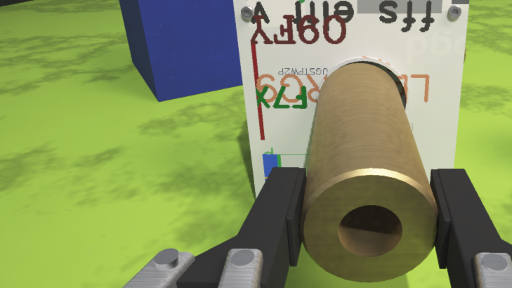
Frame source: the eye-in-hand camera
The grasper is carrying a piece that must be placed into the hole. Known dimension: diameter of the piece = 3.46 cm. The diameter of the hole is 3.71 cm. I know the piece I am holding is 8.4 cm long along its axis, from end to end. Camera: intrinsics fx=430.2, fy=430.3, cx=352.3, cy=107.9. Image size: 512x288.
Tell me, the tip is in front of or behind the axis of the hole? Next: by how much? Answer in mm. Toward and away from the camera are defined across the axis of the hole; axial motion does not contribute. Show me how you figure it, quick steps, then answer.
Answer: Tip at (358,102), hole at (363,102)
Gap along the axis ≈ 2.9 mm
Pushed straight in, it lands at (359,99)
Its miss has a component of 2.3 px toward the viewer
Scale that way ≈ 2.16 px/mm
Offset = 2.3 / 2.16 = 1.1 mm
So: in front, 1.1 mm
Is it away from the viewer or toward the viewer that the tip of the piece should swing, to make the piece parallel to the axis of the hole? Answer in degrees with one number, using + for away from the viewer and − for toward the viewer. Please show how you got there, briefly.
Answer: If it were straight, the piece would be seen about 22° from end-on
It's seen about 22° from end-on
Its back end leans 22 - 22 = 0°
So: 0
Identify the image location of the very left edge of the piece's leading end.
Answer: (318,101)
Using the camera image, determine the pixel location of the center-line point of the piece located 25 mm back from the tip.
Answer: (361,127)
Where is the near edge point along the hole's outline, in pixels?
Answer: (365,61)
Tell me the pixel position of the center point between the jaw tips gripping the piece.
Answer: (367,190)
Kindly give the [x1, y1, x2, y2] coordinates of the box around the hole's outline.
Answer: [320, 61, 406, 140]
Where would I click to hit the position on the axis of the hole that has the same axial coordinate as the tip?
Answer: (363,104)
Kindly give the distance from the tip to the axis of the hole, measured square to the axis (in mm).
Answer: 2.1 mm
